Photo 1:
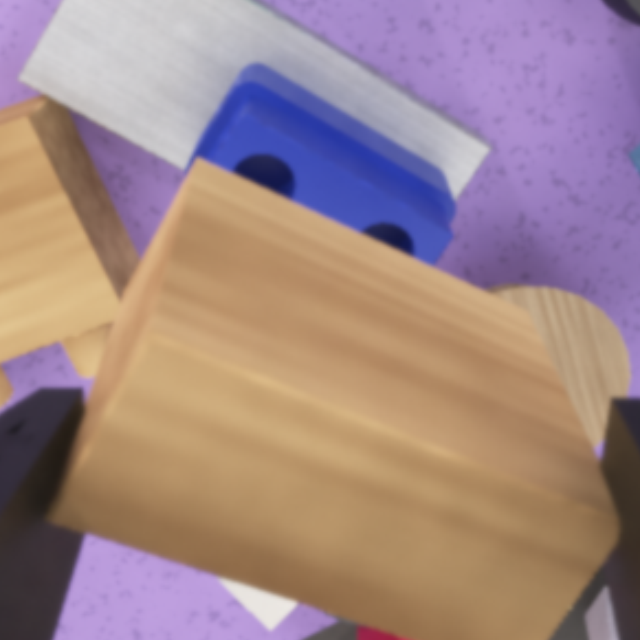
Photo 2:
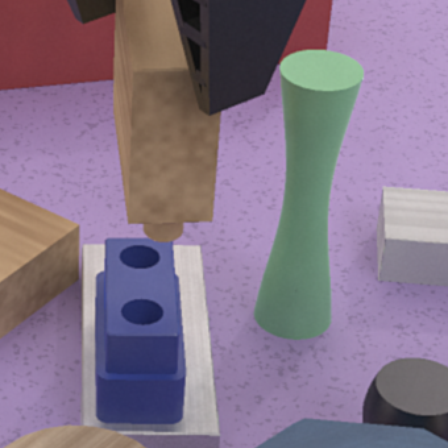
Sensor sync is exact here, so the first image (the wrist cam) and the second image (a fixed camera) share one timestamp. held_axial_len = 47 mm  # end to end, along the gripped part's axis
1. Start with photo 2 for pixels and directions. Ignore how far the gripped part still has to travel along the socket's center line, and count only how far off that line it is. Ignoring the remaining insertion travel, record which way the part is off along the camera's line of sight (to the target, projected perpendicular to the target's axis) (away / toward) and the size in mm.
Away, 1 mm

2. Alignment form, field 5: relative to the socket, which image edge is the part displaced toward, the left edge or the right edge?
Right edge

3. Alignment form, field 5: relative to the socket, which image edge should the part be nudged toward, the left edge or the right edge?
Left edge

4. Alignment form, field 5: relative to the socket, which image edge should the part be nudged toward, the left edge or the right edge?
Left edge

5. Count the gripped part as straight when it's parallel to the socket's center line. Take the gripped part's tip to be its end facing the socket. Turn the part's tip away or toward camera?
toward

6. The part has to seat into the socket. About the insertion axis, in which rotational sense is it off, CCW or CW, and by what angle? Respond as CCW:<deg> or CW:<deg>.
CCW:3

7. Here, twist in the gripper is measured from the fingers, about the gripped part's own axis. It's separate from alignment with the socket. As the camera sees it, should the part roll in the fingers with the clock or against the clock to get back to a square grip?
against the clock

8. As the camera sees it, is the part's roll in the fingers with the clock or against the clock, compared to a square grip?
with the clock
